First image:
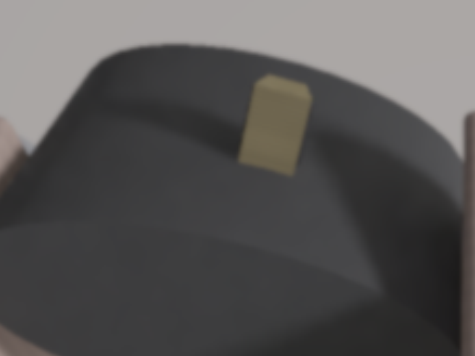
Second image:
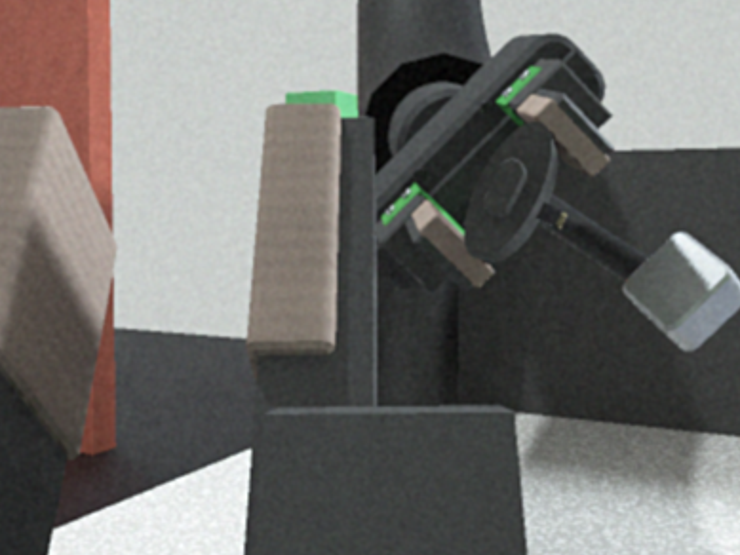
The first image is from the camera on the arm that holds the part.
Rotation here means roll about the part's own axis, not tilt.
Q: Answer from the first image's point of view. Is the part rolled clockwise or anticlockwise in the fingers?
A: clockwise
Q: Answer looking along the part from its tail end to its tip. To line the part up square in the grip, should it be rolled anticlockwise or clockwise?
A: anticlockwise
